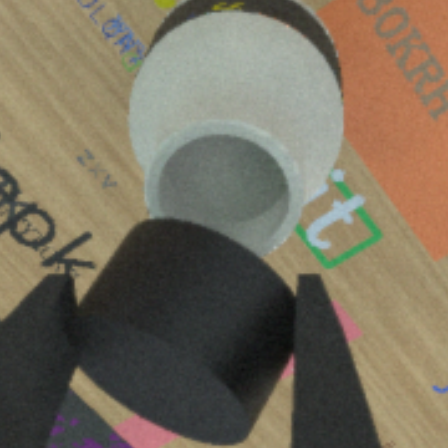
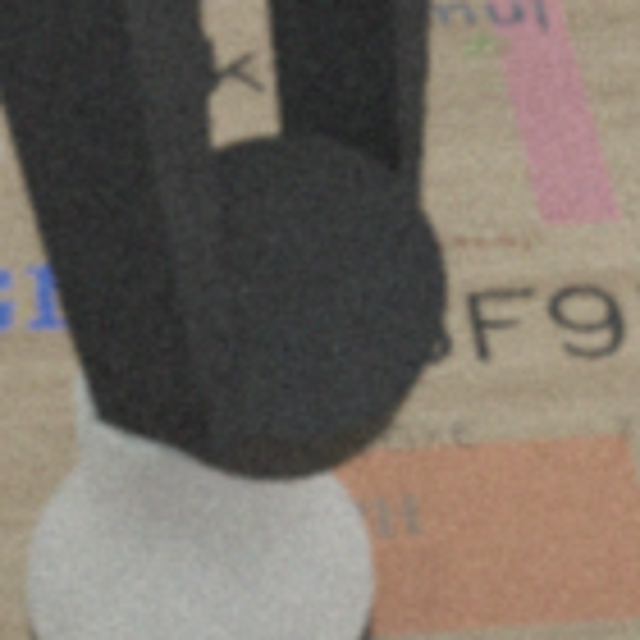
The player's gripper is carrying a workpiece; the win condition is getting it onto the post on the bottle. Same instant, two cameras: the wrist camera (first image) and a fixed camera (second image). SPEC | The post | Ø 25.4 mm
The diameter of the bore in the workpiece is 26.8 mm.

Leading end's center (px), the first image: (215, 287)
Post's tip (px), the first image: (223, 196)
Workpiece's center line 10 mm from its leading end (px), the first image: (184, 337)
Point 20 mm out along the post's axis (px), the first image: (212, 260)
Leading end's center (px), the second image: (270, 336)
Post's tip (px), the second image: (193, 377)
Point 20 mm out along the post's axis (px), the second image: (189, 232)
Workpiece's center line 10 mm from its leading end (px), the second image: (280, 309)
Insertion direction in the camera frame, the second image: [-0.03, 0.78, 0.62]
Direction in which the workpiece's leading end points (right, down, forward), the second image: [-0.16, 0.31, 0.94]
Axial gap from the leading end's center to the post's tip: 10.9 mm
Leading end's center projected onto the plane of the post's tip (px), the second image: (271, 414)
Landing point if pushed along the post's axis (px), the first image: (221, 252)
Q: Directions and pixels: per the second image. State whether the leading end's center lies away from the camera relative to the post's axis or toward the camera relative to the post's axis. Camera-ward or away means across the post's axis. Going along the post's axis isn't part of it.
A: Toward
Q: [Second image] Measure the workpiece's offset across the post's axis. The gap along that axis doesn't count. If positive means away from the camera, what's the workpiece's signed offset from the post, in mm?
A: -6.1 mm
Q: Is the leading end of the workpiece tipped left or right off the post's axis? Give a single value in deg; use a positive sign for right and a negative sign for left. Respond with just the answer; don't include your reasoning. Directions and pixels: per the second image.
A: -5.6
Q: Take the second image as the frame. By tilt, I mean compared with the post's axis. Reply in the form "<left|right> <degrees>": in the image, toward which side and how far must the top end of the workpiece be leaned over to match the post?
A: left 5.6
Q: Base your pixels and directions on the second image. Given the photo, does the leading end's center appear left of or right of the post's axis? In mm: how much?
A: Right, 8.1 mm
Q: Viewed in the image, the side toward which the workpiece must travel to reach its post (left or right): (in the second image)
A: Left
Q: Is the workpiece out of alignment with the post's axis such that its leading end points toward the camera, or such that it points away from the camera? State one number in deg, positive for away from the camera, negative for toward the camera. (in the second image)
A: 33.6
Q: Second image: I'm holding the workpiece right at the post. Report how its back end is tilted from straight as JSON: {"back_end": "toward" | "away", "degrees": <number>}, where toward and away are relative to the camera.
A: {"back_end": "toward", "degrees": 33.6}
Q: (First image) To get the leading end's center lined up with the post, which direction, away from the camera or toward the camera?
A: Toward
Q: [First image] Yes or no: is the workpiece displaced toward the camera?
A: No
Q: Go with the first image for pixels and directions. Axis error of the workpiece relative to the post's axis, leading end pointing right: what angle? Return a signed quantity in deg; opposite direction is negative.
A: 19.6
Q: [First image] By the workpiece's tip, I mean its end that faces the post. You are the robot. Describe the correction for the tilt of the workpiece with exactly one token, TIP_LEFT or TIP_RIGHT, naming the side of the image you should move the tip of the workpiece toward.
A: TIP_LEFT
